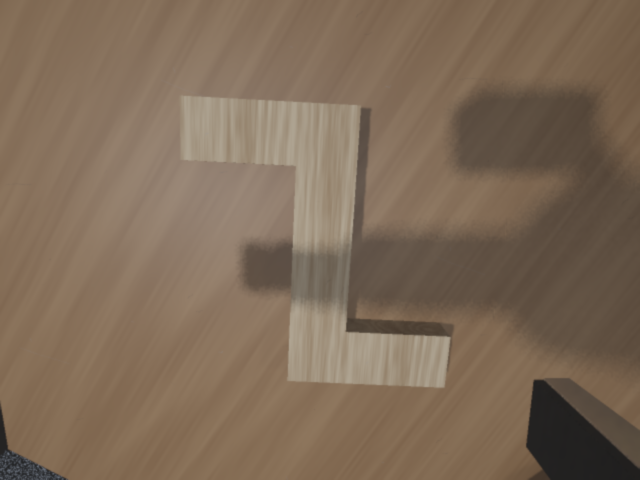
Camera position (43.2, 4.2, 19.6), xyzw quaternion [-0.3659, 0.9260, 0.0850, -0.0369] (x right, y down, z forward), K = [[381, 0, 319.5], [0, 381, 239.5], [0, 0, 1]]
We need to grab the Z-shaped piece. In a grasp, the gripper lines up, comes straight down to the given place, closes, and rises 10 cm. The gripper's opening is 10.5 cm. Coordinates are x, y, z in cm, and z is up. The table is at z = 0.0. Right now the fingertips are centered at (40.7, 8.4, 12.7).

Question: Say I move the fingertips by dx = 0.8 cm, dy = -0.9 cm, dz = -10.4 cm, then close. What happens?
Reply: The fingers miss it, and close on air.
